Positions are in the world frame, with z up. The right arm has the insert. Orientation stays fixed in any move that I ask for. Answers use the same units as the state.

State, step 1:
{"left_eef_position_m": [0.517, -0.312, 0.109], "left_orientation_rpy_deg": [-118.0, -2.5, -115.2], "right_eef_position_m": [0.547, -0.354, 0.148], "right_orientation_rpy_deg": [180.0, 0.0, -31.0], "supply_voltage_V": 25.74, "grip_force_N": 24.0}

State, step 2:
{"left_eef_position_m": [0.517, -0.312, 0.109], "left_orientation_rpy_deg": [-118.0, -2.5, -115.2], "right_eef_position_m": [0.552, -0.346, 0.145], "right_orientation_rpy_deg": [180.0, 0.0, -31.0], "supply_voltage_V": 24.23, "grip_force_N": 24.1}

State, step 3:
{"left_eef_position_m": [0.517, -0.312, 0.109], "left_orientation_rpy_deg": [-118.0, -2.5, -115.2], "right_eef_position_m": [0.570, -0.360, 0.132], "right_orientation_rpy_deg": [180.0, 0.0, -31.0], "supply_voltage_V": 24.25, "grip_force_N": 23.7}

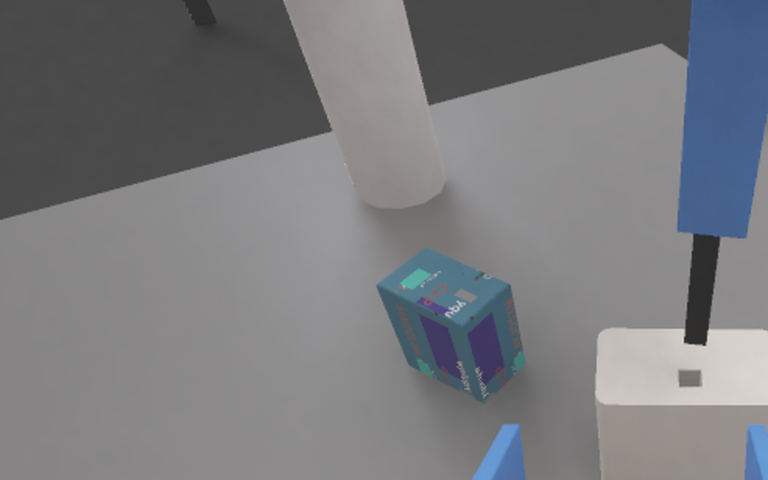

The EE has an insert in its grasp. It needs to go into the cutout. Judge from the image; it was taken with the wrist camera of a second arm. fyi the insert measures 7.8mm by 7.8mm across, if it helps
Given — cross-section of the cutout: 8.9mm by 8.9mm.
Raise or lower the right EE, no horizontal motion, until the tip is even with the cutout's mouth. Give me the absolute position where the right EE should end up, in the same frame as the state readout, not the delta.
[0.570, -0.360, 0.106]
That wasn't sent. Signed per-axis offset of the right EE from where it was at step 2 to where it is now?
[0.018, -0.014, -0.013]
